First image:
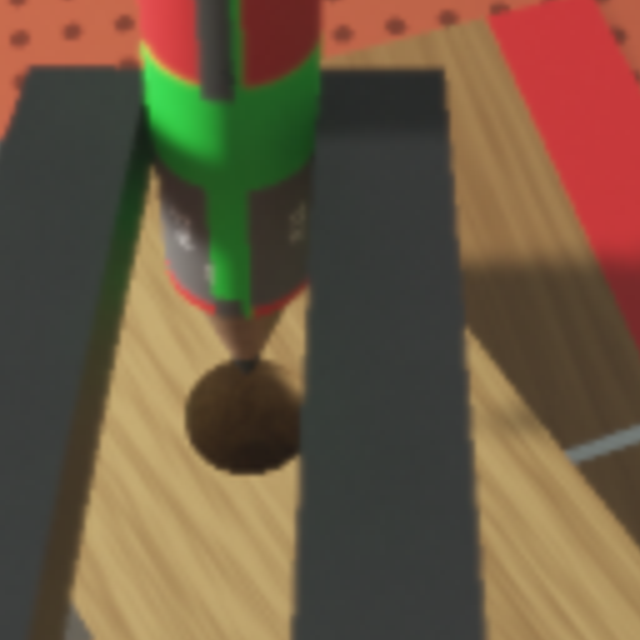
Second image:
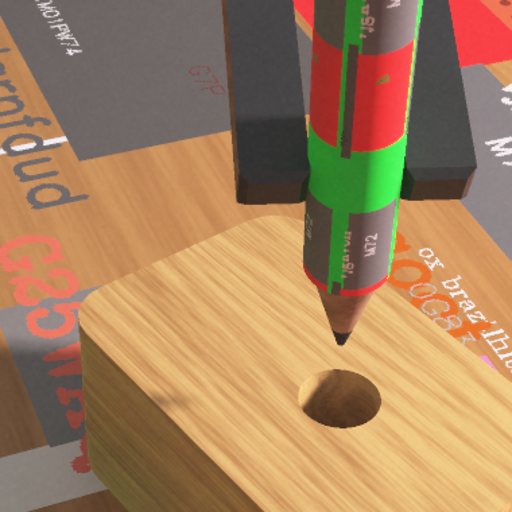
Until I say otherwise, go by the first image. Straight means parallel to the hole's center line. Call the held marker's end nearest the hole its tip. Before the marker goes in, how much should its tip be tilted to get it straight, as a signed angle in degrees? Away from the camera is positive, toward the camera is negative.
+7°
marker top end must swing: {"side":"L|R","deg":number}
{"side":"L","deg":4}
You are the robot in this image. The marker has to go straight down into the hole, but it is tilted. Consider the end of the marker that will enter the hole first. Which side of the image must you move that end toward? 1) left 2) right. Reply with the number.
2
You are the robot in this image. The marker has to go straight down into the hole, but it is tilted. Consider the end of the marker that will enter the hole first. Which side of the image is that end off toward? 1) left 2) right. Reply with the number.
1
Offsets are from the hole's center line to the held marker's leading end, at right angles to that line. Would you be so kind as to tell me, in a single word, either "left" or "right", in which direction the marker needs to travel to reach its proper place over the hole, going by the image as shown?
left
